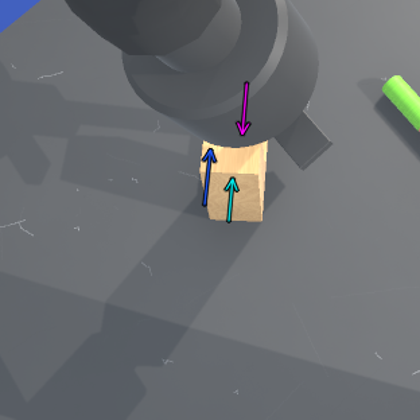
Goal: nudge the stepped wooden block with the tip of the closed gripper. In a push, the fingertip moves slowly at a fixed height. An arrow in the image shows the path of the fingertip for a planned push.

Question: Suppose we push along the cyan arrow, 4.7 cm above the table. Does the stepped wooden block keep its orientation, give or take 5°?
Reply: Yes.
